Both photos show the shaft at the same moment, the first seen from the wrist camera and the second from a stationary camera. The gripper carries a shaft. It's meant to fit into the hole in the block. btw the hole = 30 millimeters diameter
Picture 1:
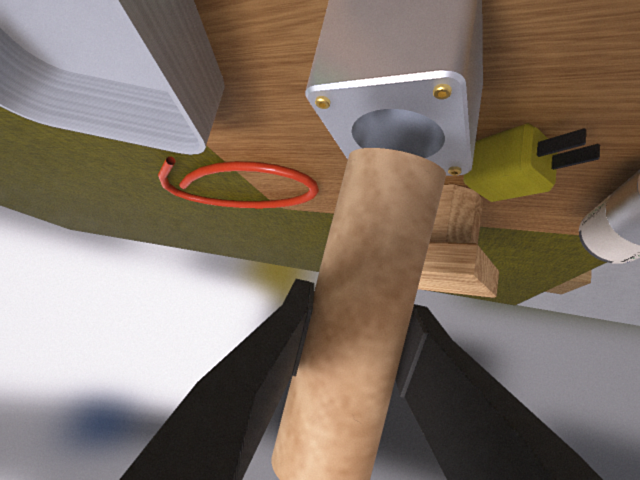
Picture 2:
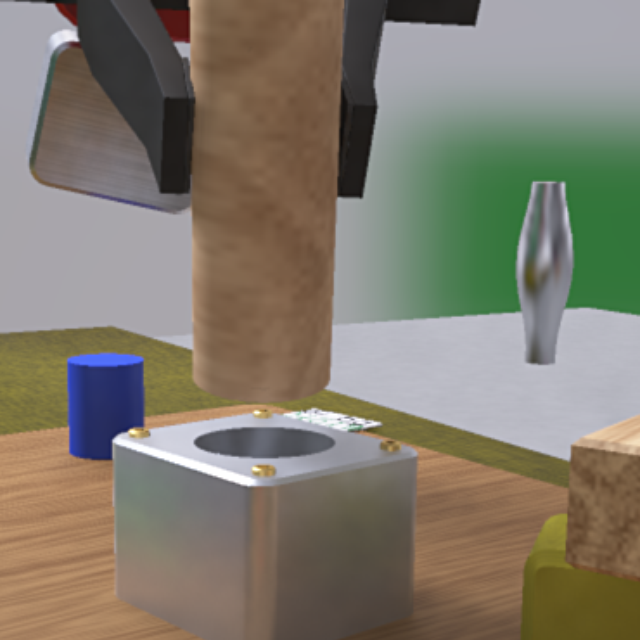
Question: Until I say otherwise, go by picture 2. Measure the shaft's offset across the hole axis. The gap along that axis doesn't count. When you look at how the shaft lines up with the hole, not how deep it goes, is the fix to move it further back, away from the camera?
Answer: No
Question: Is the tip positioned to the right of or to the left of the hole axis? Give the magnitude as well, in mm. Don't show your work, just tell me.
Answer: 1 mm left
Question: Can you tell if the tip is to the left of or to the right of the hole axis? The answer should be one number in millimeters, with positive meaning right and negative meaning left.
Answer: -1
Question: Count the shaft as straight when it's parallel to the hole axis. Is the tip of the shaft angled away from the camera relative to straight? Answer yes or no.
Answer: yes
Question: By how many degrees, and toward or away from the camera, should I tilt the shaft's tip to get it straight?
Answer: 12 degrees, toward the camera.
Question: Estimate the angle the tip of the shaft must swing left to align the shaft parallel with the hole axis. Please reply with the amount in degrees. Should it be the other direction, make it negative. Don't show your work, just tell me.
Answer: -1
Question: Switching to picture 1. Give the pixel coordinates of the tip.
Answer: [396, 166]
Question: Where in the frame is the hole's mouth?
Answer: [396, 137]
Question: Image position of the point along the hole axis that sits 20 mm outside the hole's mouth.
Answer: [386, 194]
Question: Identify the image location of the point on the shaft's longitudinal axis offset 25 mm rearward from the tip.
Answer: [375, 247]
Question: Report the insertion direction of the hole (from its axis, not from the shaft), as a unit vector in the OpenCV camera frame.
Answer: [0.21, -0.95, 0.22]
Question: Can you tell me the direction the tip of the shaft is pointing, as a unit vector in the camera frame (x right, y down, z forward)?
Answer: [0.25, -0.97, 0.02]
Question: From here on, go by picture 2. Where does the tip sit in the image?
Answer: [261, 376]
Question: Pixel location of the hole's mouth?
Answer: [264, 441]
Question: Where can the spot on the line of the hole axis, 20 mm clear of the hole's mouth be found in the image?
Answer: [265, 348]
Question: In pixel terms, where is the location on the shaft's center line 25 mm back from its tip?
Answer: [263, 263]
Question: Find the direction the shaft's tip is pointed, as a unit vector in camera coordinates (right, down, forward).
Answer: [-0.04, 0.92, 0.38]
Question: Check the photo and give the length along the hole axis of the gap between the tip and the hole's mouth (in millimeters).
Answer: 13
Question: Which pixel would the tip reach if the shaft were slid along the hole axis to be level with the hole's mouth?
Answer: [261, 435]
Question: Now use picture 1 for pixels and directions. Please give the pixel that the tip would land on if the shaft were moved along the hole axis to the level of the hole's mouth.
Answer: [403, 128]
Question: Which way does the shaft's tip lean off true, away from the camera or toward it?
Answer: Toward
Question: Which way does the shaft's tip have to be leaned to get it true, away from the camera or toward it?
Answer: Away
